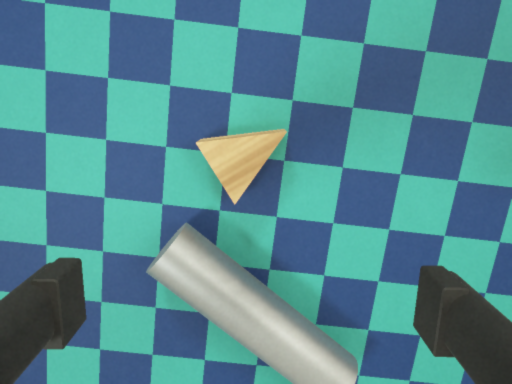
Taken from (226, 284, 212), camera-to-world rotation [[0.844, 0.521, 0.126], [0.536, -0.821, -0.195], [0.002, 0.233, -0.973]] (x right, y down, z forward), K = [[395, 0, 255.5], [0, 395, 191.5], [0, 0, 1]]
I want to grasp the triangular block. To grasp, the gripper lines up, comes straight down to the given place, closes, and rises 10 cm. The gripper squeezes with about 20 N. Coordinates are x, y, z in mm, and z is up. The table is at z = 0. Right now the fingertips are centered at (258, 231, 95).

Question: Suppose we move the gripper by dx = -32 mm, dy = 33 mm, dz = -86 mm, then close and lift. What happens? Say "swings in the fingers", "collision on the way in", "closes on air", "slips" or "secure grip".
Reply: secure grip

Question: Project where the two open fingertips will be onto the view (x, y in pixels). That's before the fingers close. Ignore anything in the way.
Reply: (128, 128) and (339, 134)

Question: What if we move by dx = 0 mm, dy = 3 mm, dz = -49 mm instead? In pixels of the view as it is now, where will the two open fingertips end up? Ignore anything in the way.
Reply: (134, 231) and (377, 237)

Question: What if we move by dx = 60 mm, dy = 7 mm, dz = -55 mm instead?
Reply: (253, 284) and (479, 289)

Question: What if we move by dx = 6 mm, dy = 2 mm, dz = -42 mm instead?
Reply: (141, 246) and (393, 251)

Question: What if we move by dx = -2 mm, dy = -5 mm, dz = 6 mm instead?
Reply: (64, 306) and (409, 313)
